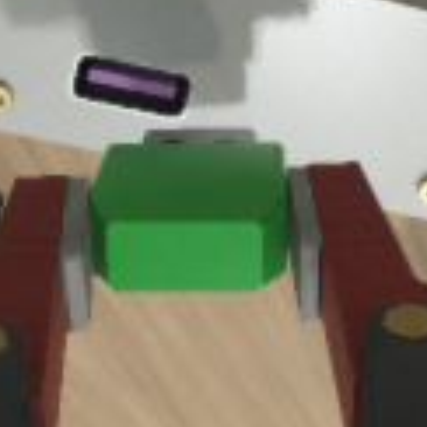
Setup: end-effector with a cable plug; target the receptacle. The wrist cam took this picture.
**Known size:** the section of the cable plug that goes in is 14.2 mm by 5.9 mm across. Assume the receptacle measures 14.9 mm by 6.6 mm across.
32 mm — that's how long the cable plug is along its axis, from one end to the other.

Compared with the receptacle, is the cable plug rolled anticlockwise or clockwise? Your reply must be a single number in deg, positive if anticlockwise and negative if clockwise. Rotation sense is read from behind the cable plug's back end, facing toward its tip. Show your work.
Across its tip, its midline runs from (144, 151) to (258, 150)
Matched to the receptacle, that would run from (145, 135) to (255, 165)
So it's rolled about 16° anticlockwise
Answer: 16
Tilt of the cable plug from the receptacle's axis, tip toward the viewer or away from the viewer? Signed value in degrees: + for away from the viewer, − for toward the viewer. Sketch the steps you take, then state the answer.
If it were straight, the cable plug would be seen about 34° from end-on
It's seen about 19° from end-on
Its back end leans 34 - 19 = 15° toward the viewer, so its tip points away from the viewer
Answer: 15
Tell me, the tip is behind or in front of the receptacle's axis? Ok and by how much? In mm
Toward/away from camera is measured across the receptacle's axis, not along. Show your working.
Tip at (201, 150), receptacle at (131, 86)
Gap along the axis ≈ 8.2 mm
Pushed straight in, it lands at (200, 115)
Its miss has a component of 25.9 px away from the viewer
Scale that way ≈ 6.58 px/mm
Offset = 25.9 / 6.58 = 3.9 mm
Answer: Behind, 3.9 mm
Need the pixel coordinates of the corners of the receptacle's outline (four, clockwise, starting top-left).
(80, 52), (194, 77), (181, 119), (70, 96)
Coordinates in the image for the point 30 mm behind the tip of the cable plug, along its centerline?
(185, 248)
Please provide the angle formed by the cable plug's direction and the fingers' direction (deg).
10 deg
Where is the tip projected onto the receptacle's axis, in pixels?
(128, 121)
